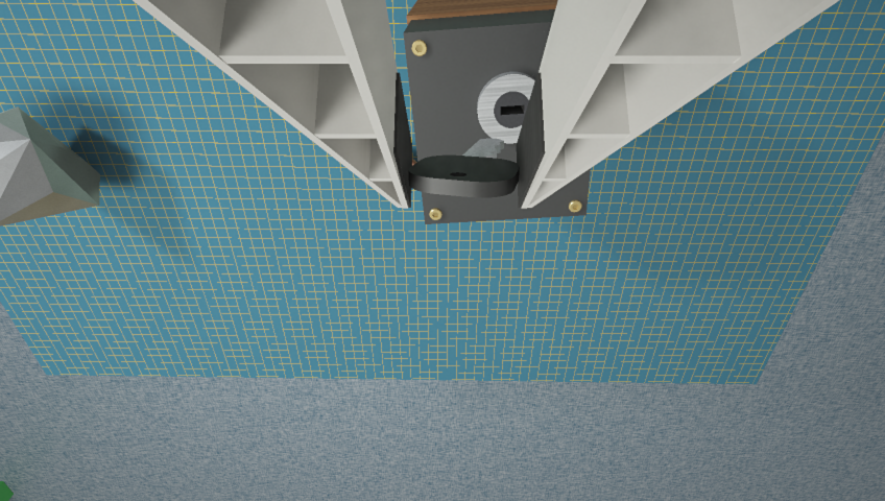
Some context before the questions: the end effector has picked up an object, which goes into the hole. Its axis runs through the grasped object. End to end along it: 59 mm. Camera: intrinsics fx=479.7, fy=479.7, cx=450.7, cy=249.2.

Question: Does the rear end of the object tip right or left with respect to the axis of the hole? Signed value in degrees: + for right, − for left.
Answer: -10
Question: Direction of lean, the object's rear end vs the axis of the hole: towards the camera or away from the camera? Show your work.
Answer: Tip at (494, 142)
50 mm back along its center line: (461, 178)
If it were straight, that would be at (507, 211)
The difference has a component of 41.1 px towards the camera
At about 3.66 px/mm, that's 41.1 / 3.66 = 11.2 mm
Its rear end leans asin(11.2 / 50) = 13° that way, so its tip points away from the camera
Answer: Towards
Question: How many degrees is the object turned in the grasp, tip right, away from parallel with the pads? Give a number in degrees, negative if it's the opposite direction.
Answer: 14
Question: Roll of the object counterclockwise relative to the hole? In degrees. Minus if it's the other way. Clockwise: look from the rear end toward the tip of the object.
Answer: -4
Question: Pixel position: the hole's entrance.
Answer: (512, 110)
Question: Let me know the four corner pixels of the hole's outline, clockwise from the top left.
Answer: (500, 106), (524, 104), (524, 113), (500, 115)
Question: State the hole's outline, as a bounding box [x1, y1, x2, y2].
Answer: [500, 104, 524, 115]
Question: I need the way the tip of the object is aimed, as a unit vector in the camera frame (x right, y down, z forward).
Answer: [0.24, -0.38, 0.89]
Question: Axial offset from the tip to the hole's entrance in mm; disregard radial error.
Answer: 32.9 mm
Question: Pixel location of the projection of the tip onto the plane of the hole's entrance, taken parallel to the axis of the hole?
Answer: (488, 113)
